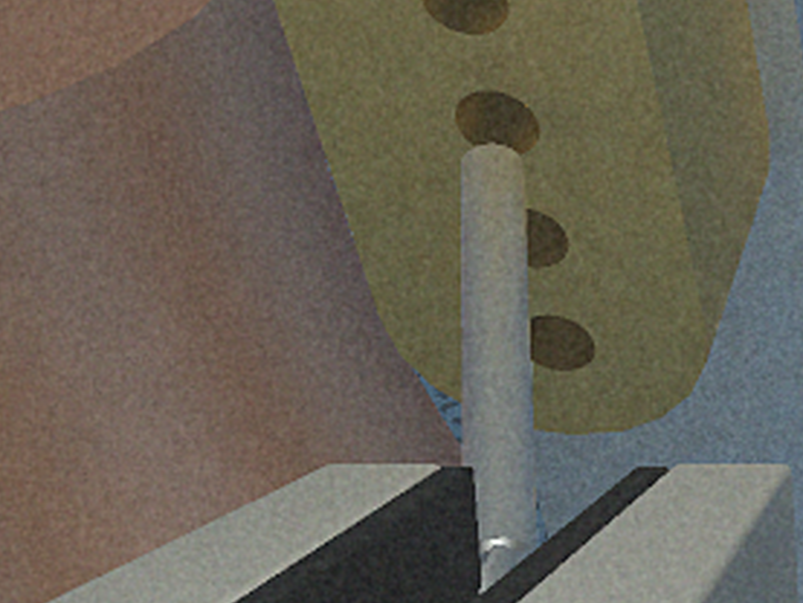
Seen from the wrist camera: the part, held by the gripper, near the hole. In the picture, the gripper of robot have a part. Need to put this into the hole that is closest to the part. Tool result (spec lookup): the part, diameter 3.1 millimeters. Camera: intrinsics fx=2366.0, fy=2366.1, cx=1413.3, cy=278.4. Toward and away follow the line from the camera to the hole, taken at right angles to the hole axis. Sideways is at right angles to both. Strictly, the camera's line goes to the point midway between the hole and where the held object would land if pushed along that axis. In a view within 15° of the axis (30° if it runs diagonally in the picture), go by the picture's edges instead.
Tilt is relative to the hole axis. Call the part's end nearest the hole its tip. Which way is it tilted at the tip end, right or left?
left
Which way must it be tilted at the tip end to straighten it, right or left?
right
